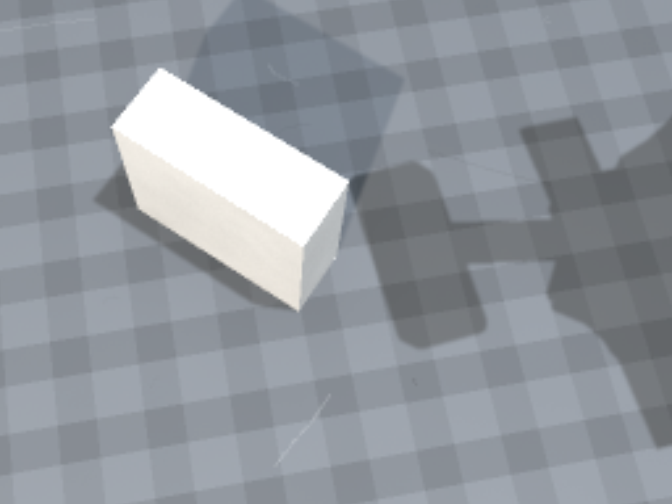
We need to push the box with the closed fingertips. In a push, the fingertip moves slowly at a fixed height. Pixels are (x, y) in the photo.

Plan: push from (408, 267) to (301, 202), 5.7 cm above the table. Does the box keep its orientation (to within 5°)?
Yes.
